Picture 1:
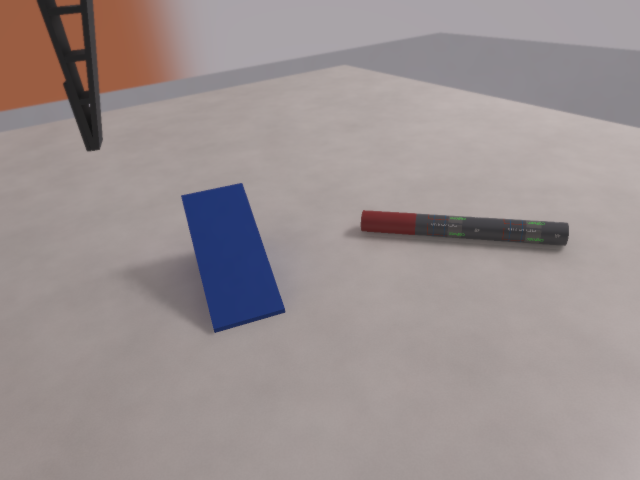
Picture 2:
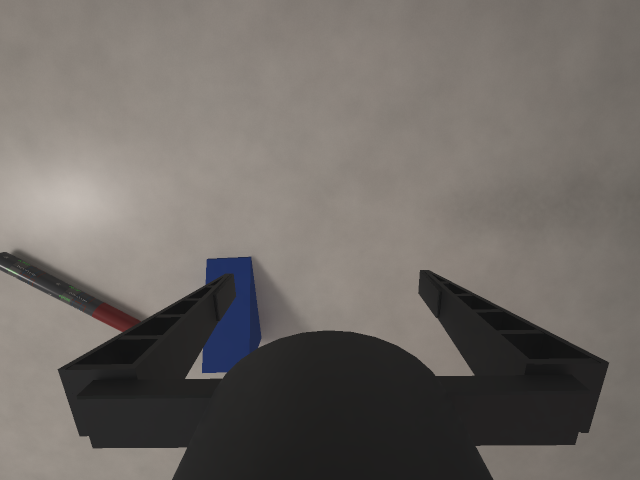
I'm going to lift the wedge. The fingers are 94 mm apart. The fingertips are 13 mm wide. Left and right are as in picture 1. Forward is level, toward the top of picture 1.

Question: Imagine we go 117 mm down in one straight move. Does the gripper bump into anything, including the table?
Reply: No.
